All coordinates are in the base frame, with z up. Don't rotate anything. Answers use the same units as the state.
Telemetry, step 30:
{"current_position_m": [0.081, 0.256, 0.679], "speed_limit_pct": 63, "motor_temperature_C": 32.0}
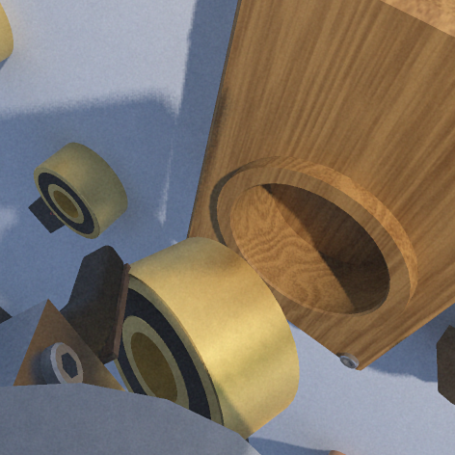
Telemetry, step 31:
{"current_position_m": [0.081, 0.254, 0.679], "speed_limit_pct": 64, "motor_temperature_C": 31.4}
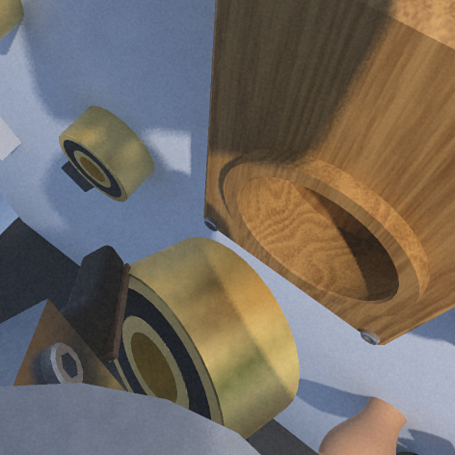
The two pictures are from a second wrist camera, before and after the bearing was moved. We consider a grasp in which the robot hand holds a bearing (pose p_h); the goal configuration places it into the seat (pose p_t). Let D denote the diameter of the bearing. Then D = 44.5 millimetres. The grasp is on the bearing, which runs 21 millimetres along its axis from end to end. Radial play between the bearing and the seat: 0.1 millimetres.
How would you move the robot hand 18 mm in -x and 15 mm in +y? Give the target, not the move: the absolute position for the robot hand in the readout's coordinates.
[0.063, 0.269, 0.679]

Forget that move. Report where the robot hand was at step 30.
[0.081, 0.256, 0.679]
